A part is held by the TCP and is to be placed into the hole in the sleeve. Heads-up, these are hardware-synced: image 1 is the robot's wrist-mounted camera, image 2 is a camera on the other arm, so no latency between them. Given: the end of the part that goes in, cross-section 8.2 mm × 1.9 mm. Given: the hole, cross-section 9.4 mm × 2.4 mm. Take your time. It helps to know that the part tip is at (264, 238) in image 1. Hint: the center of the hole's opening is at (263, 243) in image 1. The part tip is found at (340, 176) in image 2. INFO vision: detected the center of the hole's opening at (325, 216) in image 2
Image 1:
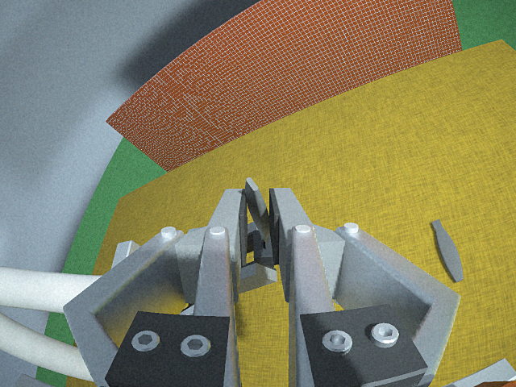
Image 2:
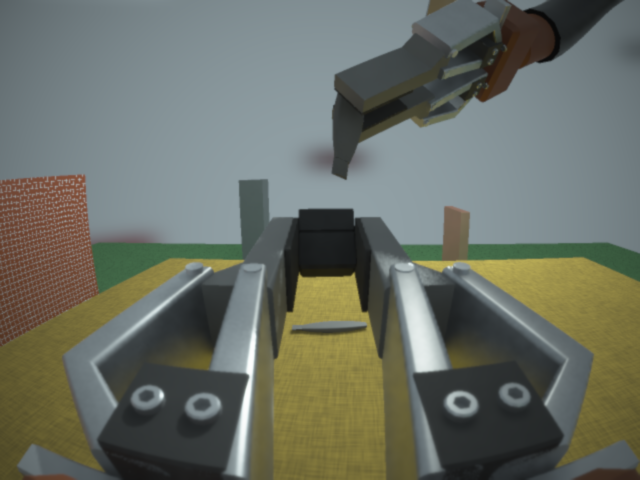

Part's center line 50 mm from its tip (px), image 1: (255, 200)
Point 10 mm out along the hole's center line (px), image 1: (263, 236)
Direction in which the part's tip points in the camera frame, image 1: [0.09, 0.51, 0.86]
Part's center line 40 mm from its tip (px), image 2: (349, 107)
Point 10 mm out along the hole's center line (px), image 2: (325, 195)
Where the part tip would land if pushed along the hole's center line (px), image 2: (342, 216)
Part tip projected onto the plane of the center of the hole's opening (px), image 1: (264, 252)
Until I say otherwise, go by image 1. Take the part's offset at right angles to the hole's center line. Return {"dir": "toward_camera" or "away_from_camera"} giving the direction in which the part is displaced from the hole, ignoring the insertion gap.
{"dir": "toward_camera"}
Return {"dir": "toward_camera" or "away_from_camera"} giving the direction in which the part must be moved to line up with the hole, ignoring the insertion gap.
{"dir": "away_from_camera"}
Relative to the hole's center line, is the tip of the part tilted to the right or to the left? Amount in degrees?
Right, 4 degrees
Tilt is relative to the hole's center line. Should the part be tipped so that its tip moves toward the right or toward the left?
Its tip should move toward the left.
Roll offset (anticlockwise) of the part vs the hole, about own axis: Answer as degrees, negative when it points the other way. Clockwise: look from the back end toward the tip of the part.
+30
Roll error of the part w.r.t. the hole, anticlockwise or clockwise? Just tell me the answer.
Anticlockwise
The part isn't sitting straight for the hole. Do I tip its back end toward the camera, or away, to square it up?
Away
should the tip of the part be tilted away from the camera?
no
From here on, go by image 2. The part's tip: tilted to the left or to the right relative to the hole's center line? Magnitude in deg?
Left, 10 degrees
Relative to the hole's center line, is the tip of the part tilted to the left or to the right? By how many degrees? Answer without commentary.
Left, 10 degrees
